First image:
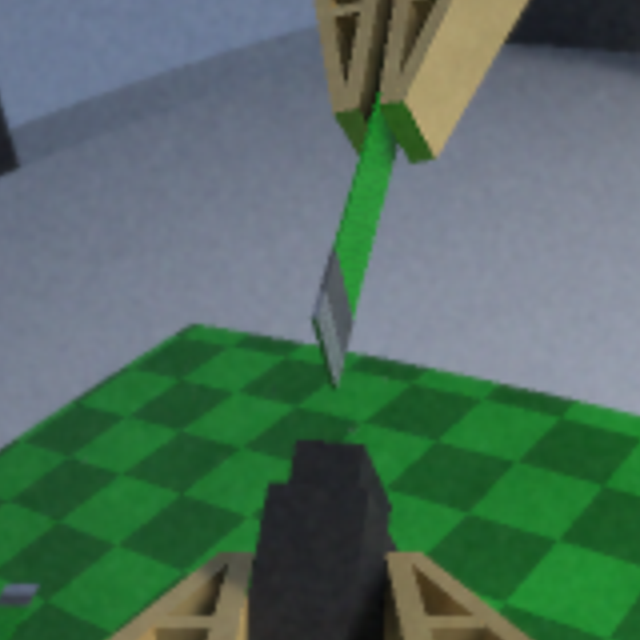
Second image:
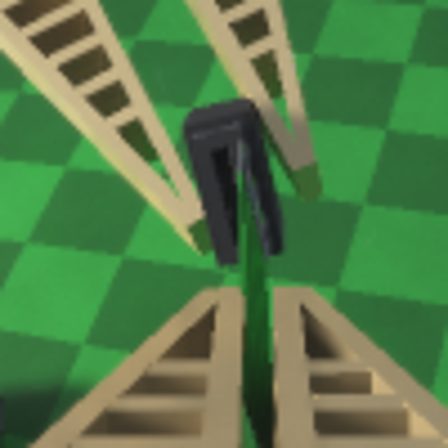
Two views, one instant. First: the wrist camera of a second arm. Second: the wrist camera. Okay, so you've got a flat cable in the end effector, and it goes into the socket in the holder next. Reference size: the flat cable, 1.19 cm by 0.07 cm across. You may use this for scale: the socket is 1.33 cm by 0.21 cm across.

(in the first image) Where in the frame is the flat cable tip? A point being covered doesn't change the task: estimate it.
x=324, y=355

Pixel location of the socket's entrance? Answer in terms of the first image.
x=347, y=474

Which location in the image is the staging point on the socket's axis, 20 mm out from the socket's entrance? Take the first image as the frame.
x=374, y=308

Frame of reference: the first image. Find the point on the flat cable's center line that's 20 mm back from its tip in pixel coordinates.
x=359, y=227

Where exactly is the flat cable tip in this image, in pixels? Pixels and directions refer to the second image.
x=251, y=185

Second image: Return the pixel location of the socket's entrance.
x=231, y=197

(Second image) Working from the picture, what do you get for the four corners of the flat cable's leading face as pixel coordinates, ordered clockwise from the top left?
x=236, y=142, x=242, y=141, x=264, y=227, x=259, y=228

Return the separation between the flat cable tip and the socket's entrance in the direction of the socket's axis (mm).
12.2

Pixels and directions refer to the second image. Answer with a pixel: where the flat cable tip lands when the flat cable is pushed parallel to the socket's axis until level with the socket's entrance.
x=253, y=168

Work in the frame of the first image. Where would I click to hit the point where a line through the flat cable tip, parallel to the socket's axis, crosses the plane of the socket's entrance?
x=305, y=461

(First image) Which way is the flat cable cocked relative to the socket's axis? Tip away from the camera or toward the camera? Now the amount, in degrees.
12 degrees toward

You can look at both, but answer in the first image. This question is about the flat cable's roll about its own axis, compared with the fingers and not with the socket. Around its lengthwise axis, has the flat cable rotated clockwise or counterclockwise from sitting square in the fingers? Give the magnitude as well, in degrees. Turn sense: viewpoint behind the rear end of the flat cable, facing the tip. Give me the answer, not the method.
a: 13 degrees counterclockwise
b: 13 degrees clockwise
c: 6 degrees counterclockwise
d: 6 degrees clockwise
a

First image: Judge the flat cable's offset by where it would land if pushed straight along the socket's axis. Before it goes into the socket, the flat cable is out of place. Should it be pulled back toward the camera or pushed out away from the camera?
Pushed out

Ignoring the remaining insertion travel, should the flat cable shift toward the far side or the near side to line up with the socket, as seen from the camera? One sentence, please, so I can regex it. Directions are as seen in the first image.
It should shift toward the far side.

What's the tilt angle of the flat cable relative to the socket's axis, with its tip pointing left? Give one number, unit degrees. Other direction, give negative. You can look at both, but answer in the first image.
4

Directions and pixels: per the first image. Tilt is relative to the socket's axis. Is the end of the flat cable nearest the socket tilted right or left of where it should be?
left

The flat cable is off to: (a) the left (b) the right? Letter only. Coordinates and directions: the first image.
a

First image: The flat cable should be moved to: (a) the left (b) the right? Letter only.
b

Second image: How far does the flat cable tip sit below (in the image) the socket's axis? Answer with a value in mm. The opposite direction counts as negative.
-4.0

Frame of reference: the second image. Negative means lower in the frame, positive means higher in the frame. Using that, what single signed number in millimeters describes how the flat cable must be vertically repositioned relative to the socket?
-4.0 mm
